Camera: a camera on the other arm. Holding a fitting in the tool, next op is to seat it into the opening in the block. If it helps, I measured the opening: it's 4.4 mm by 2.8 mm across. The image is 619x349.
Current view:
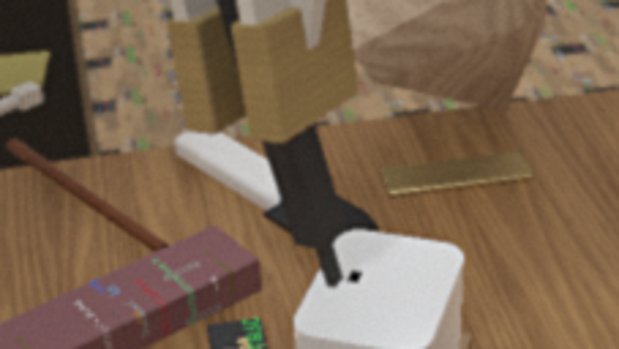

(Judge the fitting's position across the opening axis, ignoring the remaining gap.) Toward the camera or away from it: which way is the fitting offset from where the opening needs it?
Toward
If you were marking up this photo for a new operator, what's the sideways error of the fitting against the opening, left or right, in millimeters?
Left, 4 mm
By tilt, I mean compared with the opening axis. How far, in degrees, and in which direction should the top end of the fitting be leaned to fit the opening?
12° to the right
